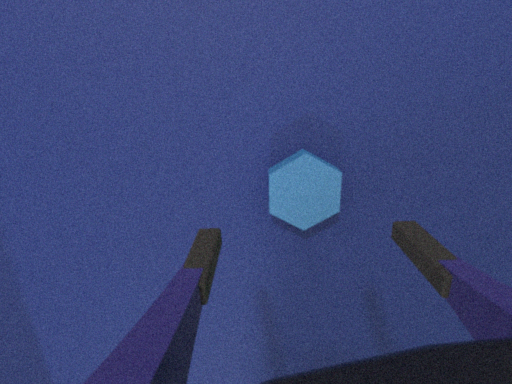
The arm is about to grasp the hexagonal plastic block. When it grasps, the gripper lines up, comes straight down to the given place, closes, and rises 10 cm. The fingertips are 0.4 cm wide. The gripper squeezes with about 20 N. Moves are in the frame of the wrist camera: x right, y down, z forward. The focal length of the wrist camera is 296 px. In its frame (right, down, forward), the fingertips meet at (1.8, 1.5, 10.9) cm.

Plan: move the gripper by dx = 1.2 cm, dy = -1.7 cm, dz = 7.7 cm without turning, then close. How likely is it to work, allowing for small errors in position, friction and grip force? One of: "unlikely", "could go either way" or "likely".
likely

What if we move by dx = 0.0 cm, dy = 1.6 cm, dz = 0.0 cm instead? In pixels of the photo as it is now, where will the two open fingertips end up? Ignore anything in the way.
(221, 278) and (391, 272)
